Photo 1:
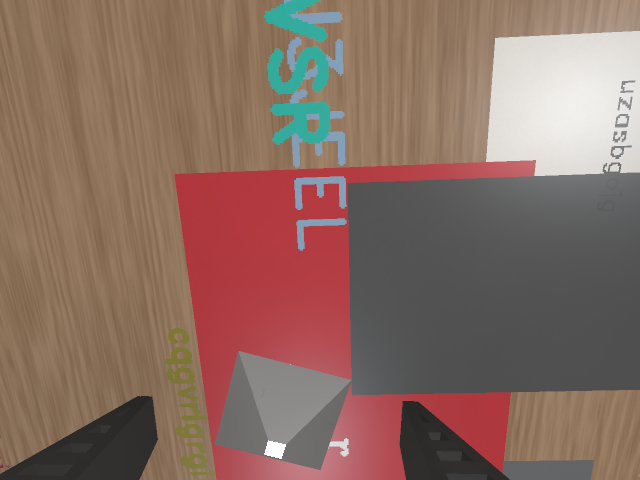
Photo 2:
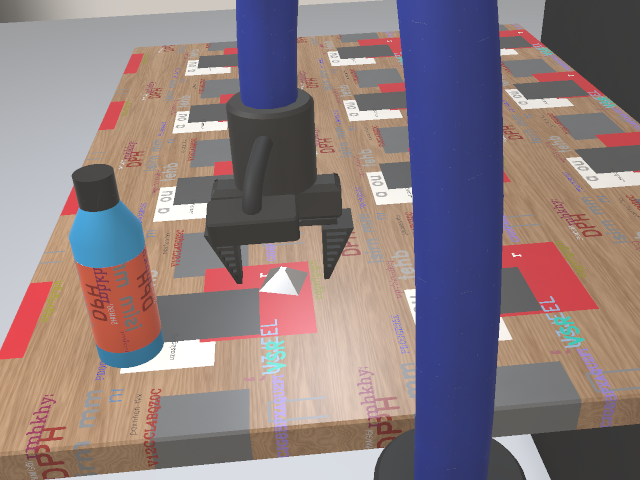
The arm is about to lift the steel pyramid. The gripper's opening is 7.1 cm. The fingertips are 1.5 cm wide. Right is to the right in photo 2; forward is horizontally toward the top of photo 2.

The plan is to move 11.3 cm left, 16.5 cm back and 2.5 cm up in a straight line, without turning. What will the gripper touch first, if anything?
The bottle
